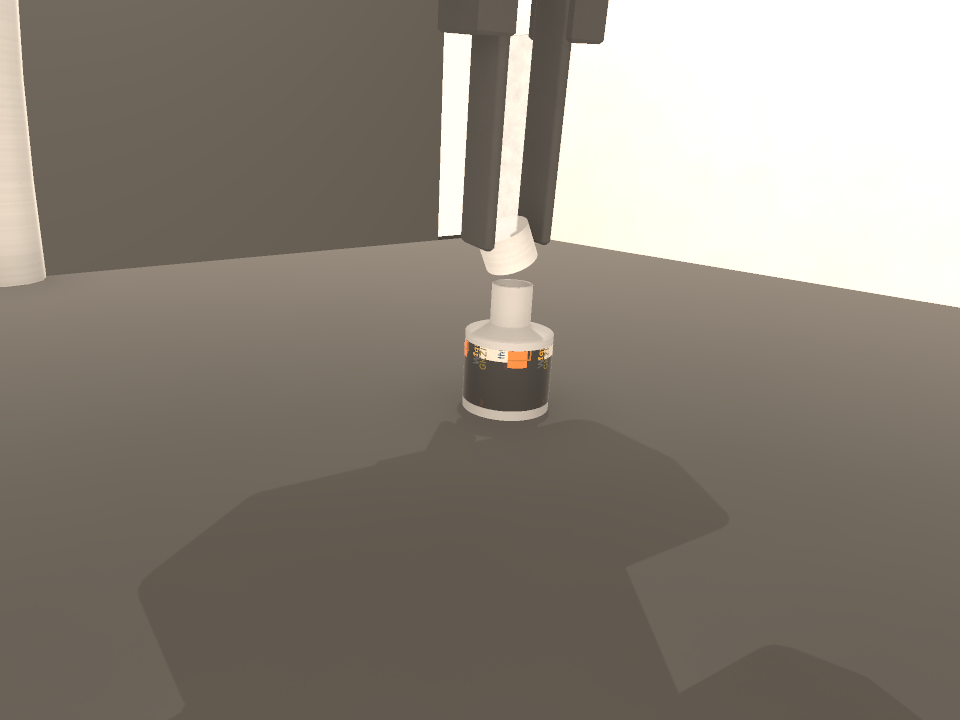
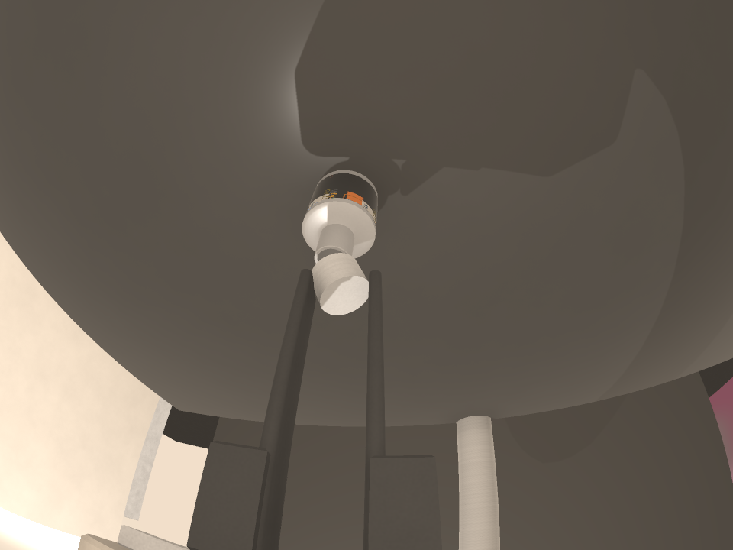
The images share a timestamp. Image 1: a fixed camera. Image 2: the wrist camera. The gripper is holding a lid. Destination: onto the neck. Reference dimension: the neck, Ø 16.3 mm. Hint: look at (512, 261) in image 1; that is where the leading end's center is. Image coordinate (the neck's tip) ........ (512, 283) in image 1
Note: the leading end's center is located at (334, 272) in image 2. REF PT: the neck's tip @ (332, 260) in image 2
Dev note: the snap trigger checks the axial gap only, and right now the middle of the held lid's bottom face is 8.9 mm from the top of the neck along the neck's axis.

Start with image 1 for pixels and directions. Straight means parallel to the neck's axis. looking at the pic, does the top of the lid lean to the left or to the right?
left

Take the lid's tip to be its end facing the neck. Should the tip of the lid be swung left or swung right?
It should be swung left.

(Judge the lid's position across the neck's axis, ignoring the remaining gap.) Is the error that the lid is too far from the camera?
No

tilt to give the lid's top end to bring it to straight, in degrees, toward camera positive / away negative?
-18°
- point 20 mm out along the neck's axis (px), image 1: (516, 232)
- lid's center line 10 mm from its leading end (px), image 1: (504, 238)
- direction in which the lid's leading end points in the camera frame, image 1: [0.30, 0.78, 0.54]
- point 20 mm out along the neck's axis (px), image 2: (325, 294)
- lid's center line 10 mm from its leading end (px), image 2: (342, 288)
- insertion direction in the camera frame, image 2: [0.07, -0.71, 0.70]
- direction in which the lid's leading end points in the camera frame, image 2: [-0.37, -0.64, 0.67]
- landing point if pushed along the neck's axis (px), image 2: (336, 258)
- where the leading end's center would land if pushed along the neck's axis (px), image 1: (510, 284)
